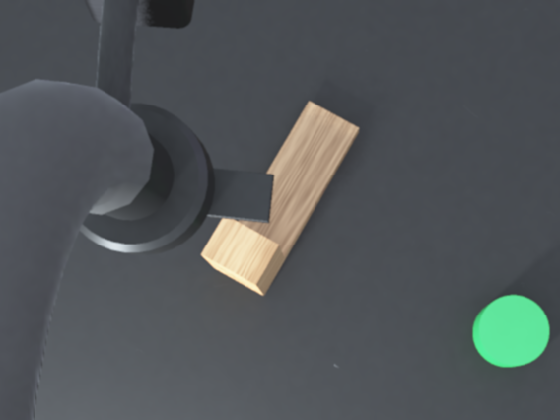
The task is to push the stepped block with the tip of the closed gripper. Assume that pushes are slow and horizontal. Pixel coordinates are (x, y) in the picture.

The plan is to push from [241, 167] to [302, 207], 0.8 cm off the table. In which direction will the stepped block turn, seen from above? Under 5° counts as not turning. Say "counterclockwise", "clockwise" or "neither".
clockwise
